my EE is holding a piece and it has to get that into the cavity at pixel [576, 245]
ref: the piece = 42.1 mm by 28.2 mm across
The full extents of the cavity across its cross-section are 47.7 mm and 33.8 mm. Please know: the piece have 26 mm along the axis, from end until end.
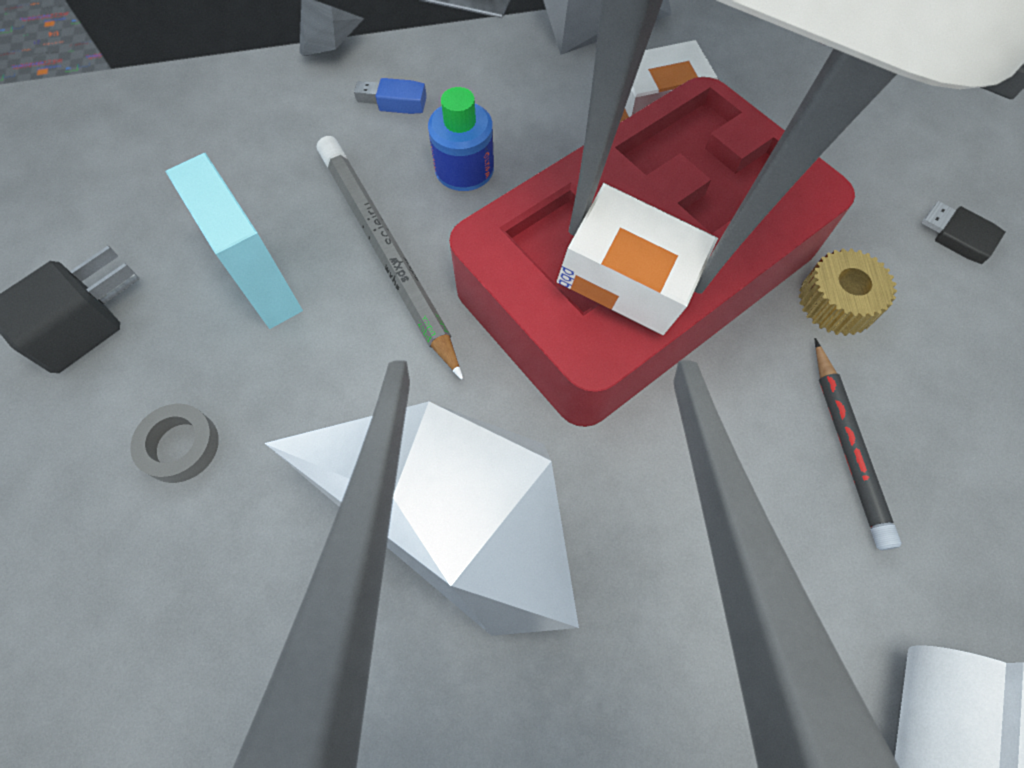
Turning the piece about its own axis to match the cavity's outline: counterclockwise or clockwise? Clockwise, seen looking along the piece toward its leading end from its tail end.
Clockwise

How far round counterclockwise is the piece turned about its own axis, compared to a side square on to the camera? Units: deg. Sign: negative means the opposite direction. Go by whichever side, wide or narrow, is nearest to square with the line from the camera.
+2

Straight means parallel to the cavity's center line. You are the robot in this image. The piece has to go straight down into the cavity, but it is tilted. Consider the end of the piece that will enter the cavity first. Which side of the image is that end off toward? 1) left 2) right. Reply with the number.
1

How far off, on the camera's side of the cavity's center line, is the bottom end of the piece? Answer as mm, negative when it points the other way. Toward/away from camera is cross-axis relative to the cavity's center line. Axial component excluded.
+17.3

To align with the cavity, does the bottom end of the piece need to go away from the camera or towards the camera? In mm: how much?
Away, 17.3 mm

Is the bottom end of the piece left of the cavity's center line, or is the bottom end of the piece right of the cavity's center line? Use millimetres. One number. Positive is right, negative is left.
+20.1

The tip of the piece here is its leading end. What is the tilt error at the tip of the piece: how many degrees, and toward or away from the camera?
5° away from the camera

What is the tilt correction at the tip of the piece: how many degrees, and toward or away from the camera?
5° toward the camera

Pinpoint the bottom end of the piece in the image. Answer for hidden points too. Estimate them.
(624, 278)

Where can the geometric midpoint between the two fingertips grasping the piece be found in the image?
(636, 257)

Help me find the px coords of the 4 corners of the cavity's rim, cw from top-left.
(505, 228), (570, 187), (650, 263), (583, 310)

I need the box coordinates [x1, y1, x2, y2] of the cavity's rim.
[505, 187, 650, 310]

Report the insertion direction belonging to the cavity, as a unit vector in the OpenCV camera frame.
[0.00, 0.41, 0.91]

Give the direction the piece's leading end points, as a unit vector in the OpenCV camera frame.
[-0.09, 0.31, 0.95]

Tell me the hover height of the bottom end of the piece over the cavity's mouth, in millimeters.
9.3 mm

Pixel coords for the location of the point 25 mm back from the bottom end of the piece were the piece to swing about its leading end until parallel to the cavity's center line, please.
(636, 235)

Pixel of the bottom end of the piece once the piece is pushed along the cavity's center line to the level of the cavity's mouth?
(620, 292)
